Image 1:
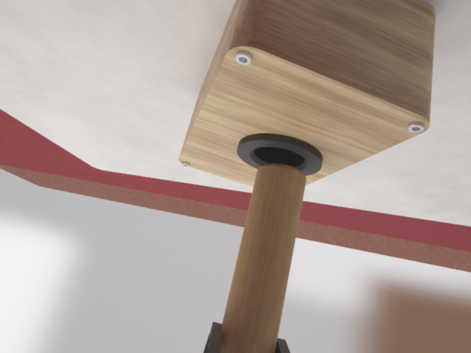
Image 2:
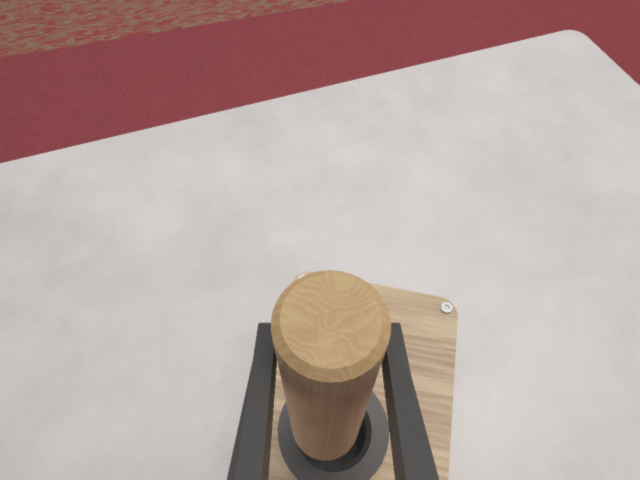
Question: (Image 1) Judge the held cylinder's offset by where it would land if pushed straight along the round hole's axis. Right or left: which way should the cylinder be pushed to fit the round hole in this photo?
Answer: It should be pushed to the left.

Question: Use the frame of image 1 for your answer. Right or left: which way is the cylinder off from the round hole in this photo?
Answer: It's off to the right.

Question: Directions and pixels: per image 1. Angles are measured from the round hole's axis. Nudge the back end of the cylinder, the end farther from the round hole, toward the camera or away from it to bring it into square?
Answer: Toward the camera

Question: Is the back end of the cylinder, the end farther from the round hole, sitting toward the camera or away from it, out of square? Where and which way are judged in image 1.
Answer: Away from it

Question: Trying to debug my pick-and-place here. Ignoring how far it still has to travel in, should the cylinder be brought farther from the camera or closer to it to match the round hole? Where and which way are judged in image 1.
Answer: Closer
